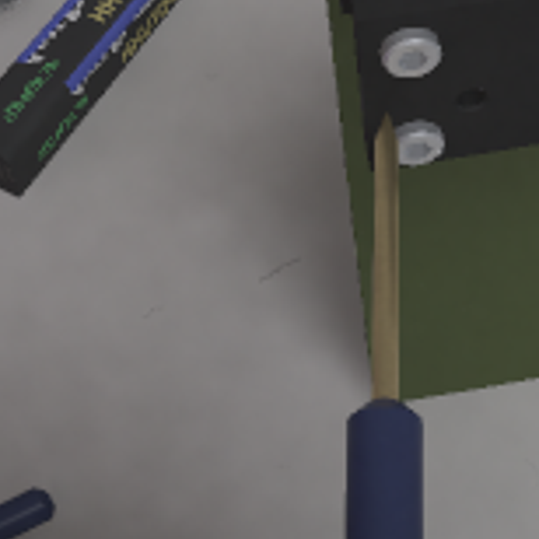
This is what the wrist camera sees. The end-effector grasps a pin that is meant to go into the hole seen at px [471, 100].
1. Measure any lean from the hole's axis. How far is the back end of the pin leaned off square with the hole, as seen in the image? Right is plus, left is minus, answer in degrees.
-9.3°
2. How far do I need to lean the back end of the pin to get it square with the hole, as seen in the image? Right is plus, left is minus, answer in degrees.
9.3°
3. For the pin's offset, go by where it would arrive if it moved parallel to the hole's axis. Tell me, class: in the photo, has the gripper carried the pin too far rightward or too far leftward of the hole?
It has carried it too far leftward.
